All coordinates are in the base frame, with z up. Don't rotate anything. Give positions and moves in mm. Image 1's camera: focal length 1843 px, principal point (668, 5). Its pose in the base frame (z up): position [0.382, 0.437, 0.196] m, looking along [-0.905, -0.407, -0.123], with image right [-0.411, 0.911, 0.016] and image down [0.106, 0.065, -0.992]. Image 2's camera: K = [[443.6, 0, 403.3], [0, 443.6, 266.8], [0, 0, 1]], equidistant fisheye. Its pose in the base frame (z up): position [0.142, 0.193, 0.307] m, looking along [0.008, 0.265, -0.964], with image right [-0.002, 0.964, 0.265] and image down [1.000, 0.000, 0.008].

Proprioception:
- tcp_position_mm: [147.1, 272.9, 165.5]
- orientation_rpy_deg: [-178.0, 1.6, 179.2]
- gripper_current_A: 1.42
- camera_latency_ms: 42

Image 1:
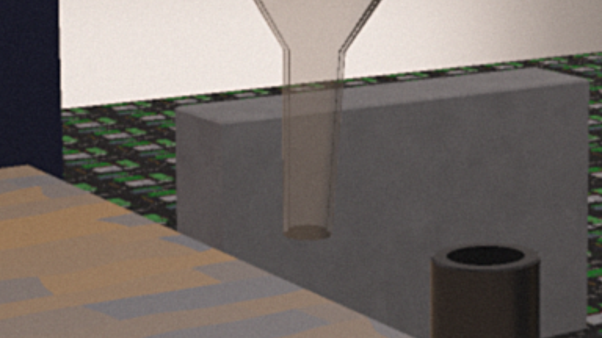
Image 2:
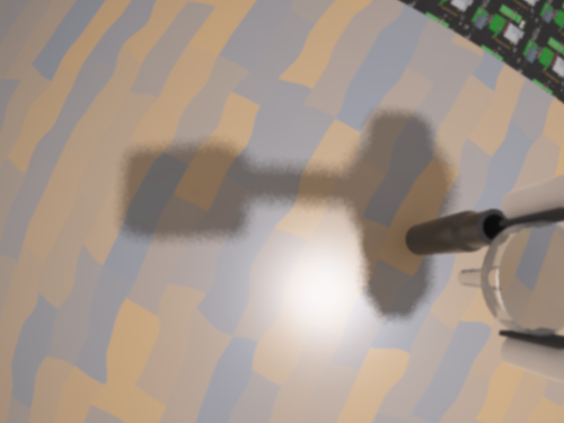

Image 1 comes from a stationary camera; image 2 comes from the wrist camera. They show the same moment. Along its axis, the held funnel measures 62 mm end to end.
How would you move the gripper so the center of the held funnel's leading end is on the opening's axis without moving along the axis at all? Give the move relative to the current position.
[-23.8, 18.2, 0.0]
